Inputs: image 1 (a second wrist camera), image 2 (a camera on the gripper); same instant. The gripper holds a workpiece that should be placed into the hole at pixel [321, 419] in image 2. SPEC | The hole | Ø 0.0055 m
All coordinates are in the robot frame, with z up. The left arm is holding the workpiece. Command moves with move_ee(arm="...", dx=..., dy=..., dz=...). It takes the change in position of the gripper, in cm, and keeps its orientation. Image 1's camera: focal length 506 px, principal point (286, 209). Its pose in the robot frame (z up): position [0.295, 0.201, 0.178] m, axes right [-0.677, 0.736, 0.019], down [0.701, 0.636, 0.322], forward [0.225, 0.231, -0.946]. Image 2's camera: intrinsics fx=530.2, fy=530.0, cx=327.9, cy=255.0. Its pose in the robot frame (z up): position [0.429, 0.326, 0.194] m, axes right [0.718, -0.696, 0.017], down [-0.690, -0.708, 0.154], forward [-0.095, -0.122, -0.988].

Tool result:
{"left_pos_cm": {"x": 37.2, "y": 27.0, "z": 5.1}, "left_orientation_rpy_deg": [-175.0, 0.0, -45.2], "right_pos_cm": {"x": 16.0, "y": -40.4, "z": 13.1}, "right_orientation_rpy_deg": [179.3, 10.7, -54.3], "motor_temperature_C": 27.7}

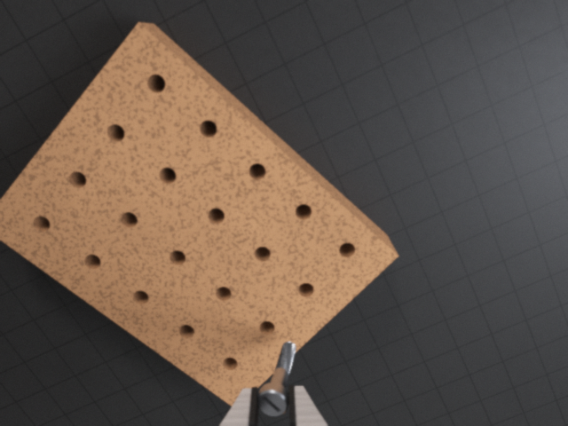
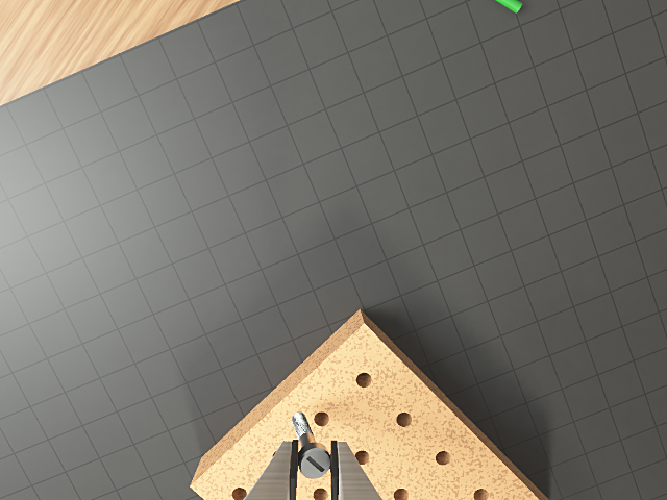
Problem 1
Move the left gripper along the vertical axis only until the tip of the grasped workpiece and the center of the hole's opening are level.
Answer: move_ee(arm="left", dx=0.0, dy=0.0, dz=-0.7)

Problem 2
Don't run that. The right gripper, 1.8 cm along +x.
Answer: move_ee(arm="right", dx=1.8, dy=0.0, dz=0.0)
